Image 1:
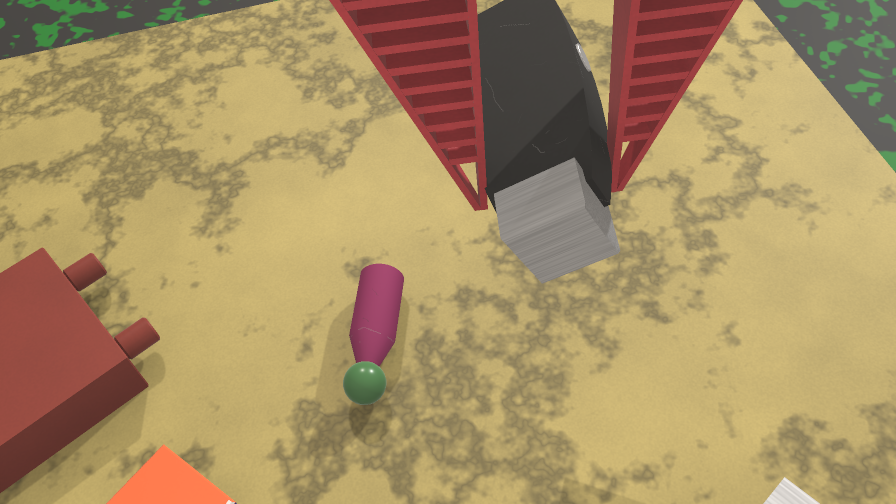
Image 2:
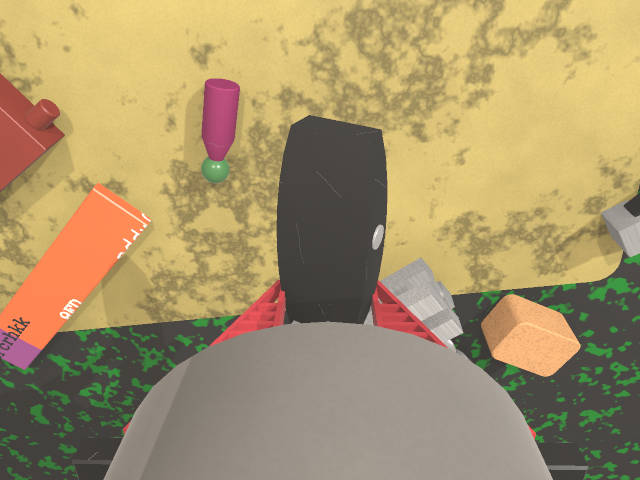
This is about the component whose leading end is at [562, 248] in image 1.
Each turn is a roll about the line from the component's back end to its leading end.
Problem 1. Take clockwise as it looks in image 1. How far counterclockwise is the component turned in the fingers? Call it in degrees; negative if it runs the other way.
27
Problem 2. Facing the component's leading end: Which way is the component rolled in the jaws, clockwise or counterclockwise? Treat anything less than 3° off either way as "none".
Counterclockwise
